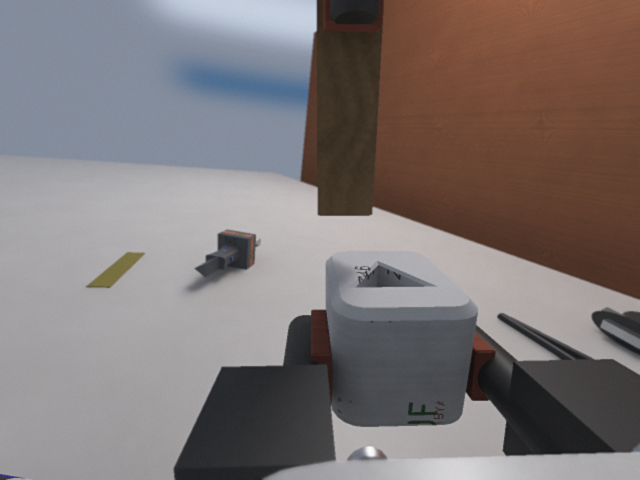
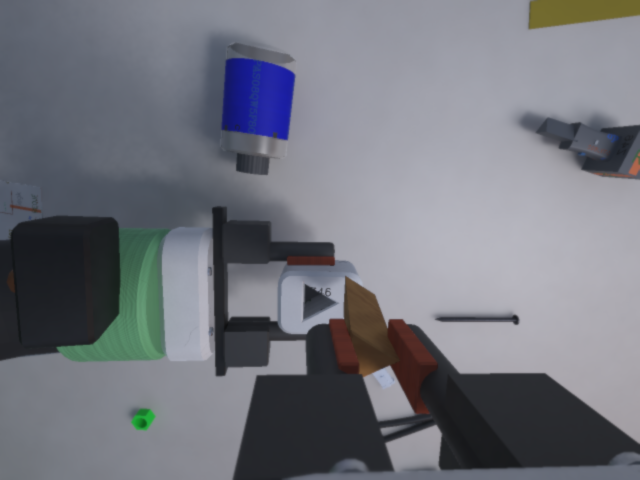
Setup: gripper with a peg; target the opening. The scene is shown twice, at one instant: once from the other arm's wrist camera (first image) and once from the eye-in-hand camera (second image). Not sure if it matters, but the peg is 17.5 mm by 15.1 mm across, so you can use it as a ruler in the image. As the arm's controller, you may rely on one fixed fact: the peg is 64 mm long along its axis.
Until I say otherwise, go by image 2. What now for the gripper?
Swing the peg's back end 3° right, pivoting on its tip. Move the peg 21 mm left and 7 mm farther from the camera. Then push it straight in.

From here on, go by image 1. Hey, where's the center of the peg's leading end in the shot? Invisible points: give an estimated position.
(343, 212)

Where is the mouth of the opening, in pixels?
(387, 276)

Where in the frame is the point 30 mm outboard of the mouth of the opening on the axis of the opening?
(394, 170)

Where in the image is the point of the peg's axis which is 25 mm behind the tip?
(345, 133)

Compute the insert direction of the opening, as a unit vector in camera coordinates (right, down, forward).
[0.00, 0.96, 0.28]

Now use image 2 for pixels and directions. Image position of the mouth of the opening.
(314, 302)

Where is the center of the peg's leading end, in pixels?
(354, 292)

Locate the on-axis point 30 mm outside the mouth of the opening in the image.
(313, 325)

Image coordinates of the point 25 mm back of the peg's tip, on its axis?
(357, 311)

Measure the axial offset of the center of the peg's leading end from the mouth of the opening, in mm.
15

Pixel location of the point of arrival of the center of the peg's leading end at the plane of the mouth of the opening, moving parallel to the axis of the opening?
(351, 284)

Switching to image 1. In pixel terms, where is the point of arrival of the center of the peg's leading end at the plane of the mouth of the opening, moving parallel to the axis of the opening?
(342, 255)

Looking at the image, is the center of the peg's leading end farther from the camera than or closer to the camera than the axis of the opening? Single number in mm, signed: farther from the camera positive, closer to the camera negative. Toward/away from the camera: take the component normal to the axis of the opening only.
17

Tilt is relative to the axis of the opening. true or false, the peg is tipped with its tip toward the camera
false

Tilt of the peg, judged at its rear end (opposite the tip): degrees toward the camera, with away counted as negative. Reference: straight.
4°
